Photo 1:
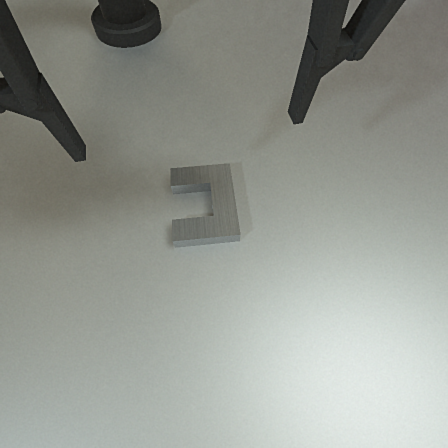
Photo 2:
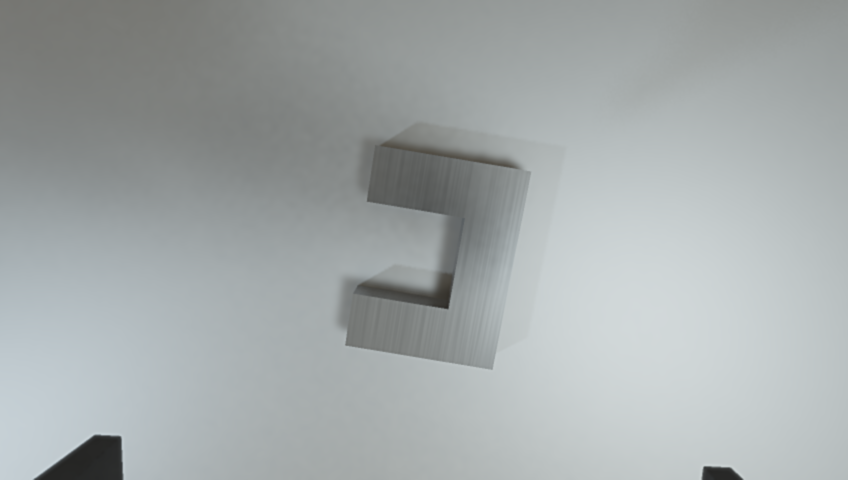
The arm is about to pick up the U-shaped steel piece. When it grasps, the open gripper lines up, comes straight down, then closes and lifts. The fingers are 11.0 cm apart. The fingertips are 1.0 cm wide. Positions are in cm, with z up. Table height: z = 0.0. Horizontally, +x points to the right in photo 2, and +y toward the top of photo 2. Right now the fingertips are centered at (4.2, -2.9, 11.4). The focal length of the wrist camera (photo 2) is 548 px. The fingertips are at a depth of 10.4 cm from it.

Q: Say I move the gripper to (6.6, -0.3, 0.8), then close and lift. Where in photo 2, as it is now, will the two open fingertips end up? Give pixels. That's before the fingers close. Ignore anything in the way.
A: (337, 241) and (631, 255)

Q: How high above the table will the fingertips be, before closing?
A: 0.8 cm

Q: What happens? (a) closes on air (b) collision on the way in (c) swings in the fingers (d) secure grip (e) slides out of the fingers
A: d

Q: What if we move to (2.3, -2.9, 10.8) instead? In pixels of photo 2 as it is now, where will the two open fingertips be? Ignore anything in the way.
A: (47, 442) and (586, 470)

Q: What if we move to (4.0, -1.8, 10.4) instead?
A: (136, 384) and (670, 411)

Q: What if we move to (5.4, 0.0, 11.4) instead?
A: (175, 316) and (779, 345)
